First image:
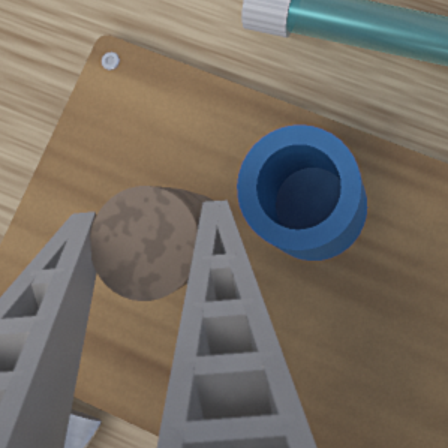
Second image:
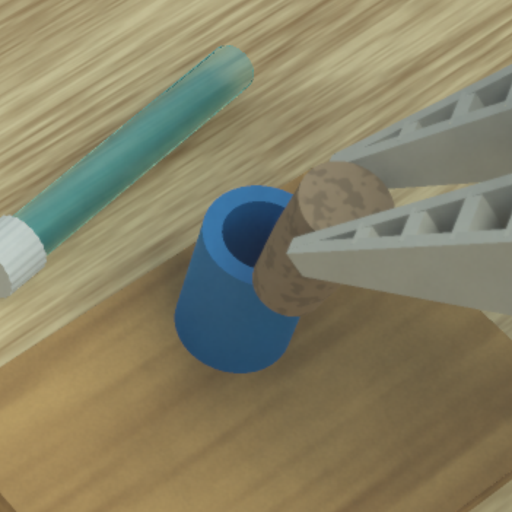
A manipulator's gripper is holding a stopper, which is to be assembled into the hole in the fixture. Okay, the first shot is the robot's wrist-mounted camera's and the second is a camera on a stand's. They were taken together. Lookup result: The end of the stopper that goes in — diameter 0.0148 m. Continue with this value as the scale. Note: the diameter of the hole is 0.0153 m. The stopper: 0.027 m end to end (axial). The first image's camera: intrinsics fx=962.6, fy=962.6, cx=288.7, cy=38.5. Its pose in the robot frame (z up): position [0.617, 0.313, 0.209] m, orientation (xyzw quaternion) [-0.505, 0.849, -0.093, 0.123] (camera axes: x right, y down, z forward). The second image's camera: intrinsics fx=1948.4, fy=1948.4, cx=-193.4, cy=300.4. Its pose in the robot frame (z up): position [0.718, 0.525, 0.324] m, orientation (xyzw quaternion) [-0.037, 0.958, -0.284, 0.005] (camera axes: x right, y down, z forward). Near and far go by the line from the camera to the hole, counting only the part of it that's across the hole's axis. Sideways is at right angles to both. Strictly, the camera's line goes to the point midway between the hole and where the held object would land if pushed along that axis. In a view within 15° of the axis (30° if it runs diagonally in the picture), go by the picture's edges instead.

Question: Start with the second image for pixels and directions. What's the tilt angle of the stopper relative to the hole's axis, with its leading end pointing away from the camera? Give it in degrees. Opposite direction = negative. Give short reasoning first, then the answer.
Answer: If it were straight, the stopper would be seen about 36° from end-on
It's seen about 34° from end-on
Its rear end leans 36 - 34 = 2° closer to the camera, so its leading end points farther from the camera
So: 2
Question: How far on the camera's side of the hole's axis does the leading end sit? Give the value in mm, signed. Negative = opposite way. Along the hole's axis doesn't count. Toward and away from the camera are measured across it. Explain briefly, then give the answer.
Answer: Leading end at x=288, y=283, hole at x=264, y=235
Gap along the axis ≈ 12.6 mm
Pushed straight in, it lands at x=272, y=323
Its miss has a component of 80.0 px closer to the camera
Scale that way ≈ 4.56 px/mm
Offset = 80.0 / 4.56 = 17.5 mm
So: 17.5
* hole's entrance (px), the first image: x=298, y=186
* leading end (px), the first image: x=192, y=231
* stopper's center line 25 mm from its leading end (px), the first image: x=148, y=241
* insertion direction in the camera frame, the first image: [0.12, 0.28, 0.95]
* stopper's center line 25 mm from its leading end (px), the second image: x=341, y=211
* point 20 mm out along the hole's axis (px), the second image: x=288, y=168
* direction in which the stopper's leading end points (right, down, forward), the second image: [-0.12, 0.45, 0.89]
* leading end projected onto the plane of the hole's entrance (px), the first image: x=207, y=238
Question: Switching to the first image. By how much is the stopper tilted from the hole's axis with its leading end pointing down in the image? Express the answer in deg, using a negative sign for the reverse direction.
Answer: -8
